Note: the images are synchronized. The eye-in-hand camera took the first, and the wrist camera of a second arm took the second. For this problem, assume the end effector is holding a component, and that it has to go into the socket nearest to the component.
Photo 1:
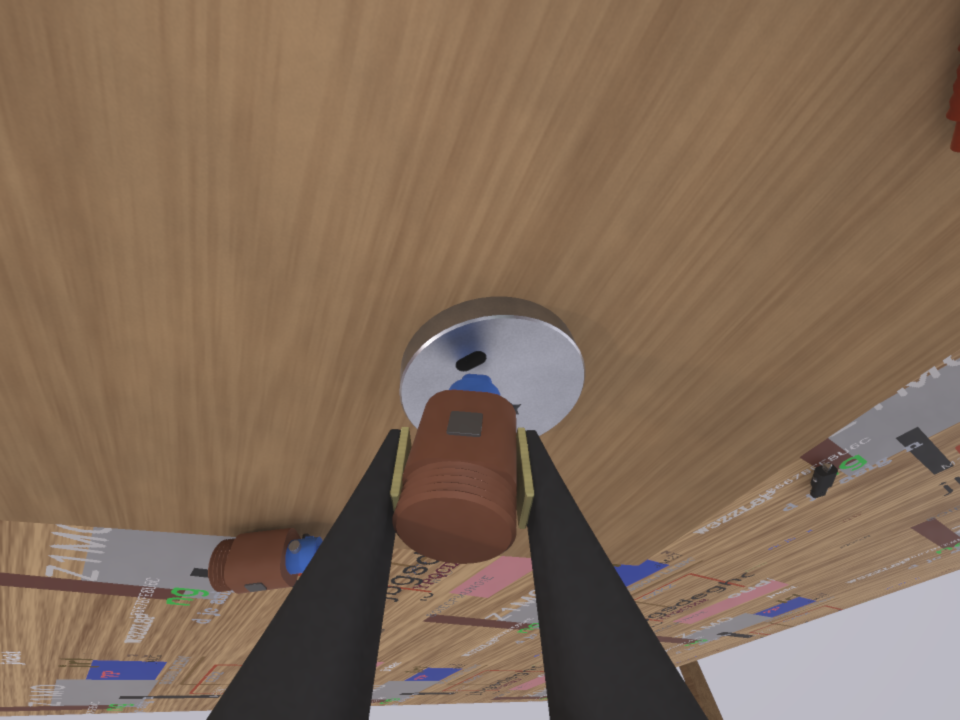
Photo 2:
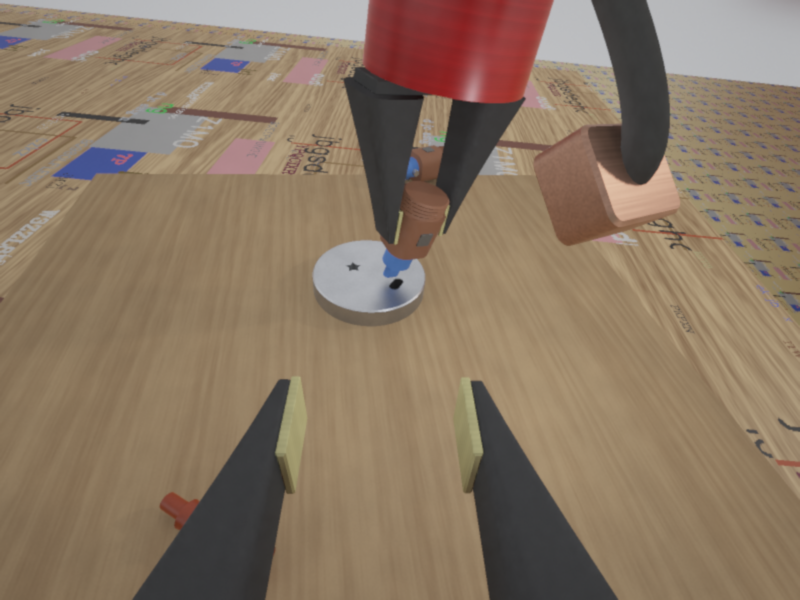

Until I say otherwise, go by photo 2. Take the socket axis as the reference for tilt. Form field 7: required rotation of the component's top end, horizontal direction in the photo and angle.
Left, 15°
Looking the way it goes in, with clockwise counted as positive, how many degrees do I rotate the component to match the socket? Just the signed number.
-32
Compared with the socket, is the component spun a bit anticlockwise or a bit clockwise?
clockwise
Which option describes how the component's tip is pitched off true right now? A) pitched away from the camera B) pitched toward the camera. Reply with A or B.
A
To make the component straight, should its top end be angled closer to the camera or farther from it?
It should be angled farther from the camera.
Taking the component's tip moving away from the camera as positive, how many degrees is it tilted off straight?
2°
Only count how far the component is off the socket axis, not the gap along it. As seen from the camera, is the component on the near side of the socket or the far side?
far
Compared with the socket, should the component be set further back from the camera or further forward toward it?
Further forward
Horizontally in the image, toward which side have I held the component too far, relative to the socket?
The left.
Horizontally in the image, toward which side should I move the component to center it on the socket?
The right.
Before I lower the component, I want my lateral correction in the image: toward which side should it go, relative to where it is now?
The right.
